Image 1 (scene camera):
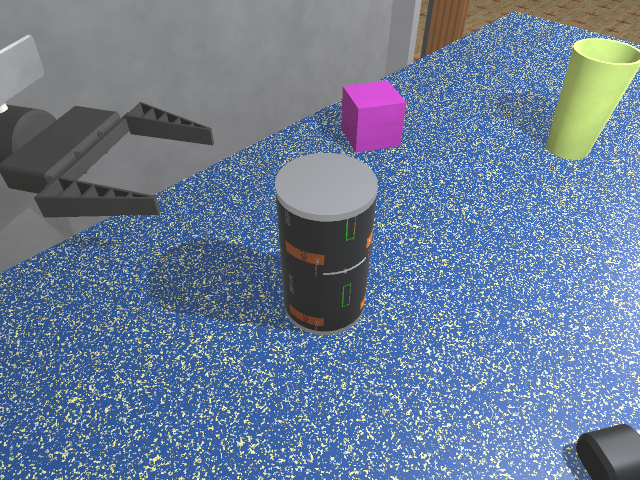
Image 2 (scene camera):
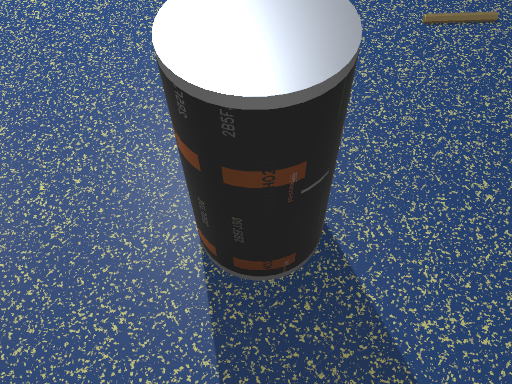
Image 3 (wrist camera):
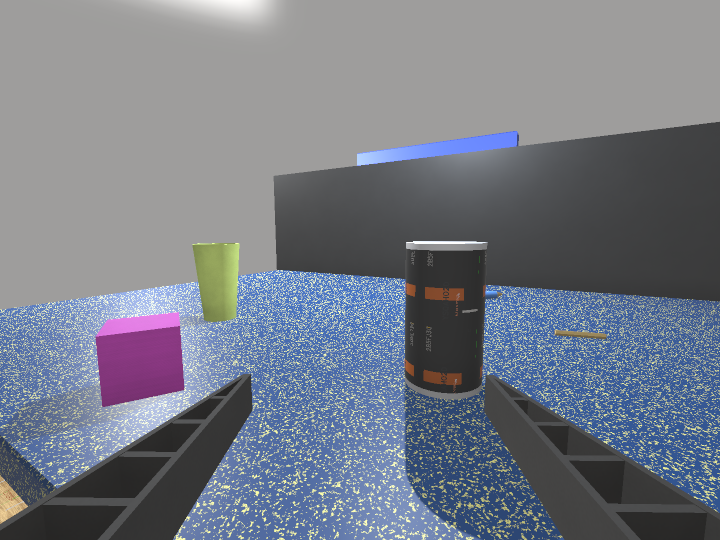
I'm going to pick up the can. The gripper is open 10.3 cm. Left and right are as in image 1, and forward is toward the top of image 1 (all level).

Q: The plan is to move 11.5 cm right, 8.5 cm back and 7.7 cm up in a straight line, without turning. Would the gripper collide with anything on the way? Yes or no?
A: No
